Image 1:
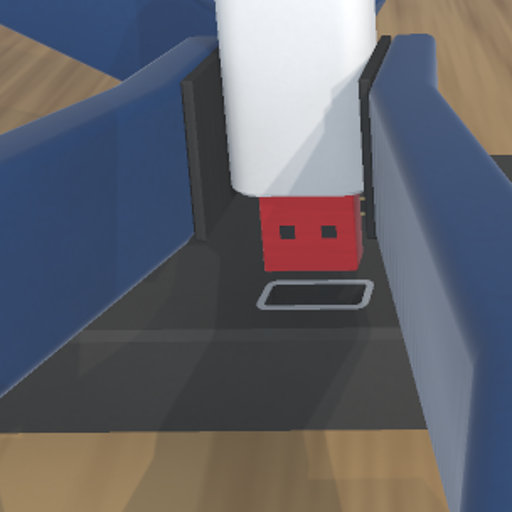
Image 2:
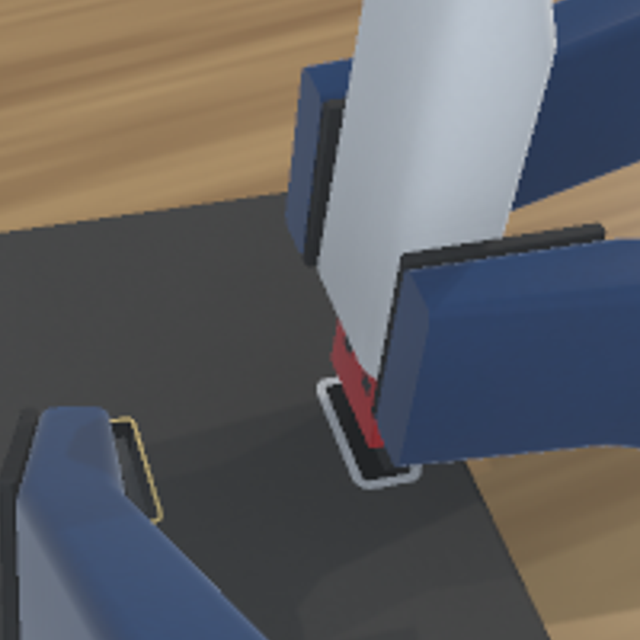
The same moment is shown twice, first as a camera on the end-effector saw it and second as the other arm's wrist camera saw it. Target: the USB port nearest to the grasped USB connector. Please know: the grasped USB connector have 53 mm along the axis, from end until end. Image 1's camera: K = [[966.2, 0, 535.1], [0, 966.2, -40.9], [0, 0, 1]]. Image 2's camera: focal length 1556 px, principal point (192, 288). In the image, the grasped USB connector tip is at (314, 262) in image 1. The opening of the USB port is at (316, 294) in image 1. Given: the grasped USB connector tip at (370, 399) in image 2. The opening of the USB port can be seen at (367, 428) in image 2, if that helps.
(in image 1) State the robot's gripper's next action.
It's lined up and straight, so guide it straight in.
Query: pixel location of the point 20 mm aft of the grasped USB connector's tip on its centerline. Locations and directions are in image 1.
(304, 120)
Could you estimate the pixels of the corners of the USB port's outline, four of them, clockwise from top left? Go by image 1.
(273, 284), (367, 283), (360, 304), (263, 305)
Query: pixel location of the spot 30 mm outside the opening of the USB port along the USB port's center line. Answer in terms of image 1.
(302, 77)
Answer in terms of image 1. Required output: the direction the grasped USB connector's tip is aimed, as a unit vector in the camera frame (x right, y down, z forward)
[0.01, 0.97, 0.24]
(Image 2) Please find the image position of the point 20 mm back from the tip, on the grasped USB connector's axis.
(403, 251)
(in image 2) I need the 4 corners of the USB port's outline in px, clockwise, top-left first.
(323, 386), (370, 378), (413, 473), (363, 482)
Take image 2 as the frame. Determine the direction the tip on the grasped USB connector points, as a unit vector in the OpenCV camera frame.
[-0.07, 0.71, 0.70]
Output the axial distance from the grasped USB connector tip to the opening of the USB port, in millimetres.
4.5
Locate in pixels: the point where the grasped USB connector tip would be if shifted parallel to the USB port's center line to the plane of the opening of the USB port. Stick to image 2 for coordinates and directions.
(365, 429)
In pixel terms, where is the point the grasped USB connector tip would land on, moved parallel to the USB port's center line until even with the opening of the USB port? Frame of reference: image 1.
(316, 293)
